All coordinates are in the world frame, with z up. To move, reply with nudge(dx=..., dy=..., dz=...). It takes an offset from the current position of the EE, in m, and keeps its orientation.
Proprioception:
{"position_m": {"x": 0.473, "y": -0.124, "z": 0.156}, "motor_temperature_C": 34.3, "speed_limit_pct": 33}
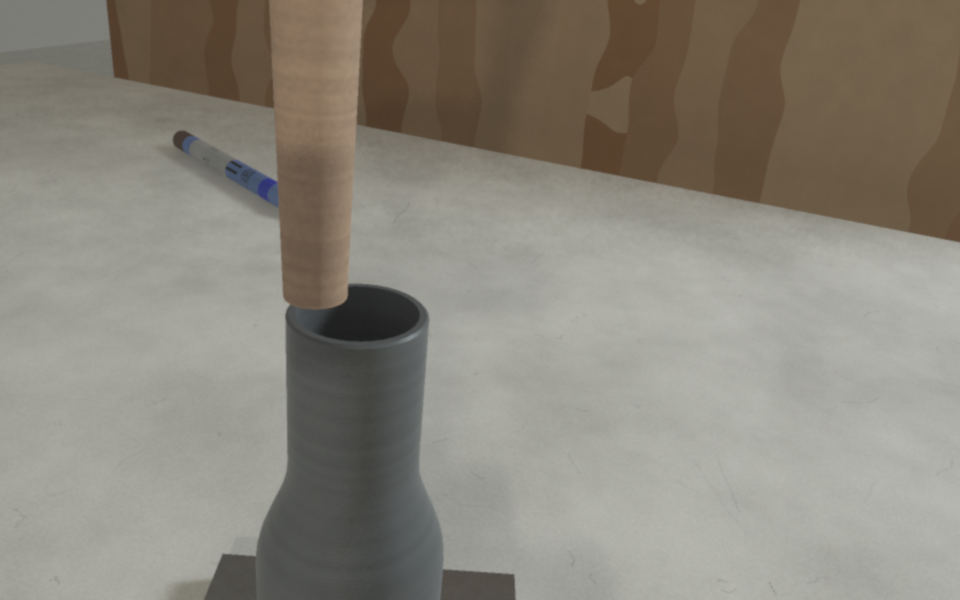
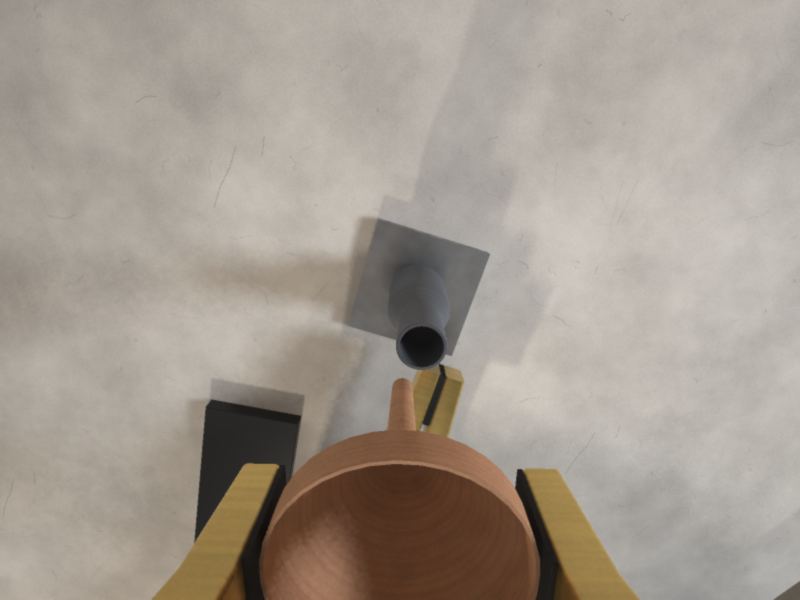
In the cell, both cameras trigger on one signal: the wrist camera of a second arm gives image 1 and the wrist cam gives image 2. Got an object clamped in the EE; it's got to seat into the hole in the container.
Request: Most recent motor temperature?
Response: 34.3 C
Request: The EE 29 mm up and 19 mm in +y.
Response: nudge(dx=0.000, dy=0.019, dz=0.029)
